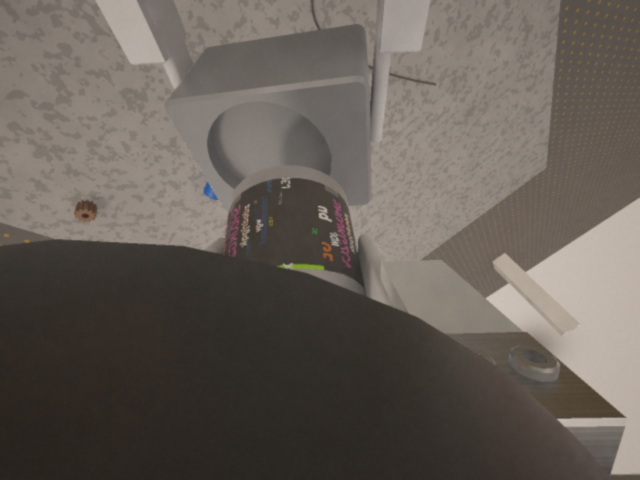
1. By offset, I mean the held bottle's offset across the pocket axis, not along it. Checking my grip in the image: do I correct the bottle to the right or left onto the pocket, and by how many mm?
Left, 14.1 mm
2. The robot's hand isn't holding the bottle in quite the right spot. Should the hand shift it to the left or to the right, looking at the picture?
It should shift it to the left.
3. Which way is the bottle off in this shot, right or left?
It's off to the right.
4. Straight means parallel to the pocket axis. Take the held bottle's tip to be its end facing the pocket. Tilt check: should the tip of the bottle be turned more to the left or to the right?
right
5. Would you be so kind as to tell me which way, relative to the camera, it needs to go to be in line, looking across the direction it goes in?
Toward the camera
